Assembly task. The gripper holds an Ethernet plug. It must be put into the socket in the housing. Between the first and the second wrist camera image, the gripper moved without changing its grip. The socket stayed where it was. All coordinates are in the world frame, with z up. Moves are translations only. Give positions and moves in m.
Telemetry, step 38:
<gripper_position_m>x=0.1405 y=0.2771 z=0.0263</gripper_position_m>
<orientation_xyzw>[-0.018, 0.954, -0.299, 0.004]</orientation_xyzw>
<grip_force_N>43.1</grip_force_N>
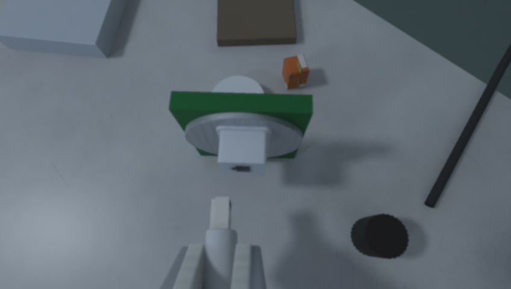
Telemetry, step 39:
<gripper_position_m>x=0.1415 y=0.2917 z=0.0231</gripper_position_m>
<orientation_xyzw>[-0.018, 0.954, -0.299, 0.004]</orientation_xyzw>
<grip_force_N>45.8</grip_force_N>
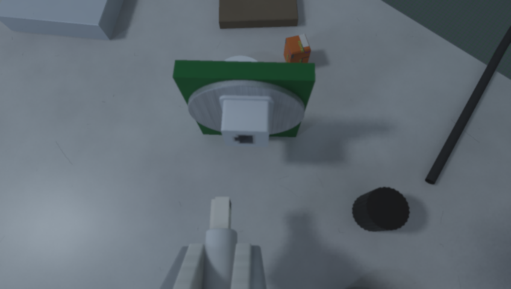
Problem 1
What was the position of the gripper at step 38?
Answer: x=0.1405 y=0.2771 z=0.0263

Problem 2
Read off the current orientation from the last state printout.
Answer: [-0.018, 0.954, -0.299, 0.004]

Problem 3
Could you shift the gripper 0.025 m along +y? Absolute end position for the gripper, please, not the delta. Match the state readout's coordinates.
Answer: x=0.1415 y=0.3167 z=0.0231
